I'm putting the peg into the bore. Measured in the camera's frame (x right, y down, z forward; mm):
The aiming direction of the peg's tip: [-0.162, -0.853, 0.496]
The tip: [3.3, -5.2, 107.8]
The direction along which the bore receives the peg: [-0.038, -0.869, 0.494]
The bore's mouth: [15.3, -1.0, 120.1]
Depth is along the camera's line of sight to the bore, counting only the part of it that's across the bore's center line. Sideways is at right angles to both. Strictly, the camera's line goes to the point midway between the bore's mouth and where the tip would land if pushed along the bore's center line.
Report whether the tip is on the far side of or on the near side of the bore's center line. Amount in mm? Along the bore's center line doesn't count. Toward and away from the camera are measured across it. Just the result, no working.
14.1 mm to the near side

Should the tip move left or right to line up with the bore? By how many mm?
10.4 mm right

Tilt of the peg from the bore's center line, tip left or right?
left
